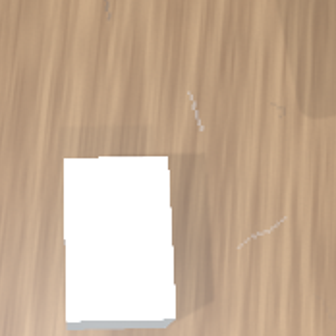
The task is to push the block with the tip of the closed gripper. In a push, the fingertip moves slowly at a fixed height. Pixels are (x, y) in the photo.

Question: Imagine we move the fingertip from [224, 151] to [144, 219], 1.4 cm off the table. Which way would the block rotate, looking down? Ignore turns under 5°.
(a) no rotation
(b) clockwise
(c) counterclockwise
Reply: c
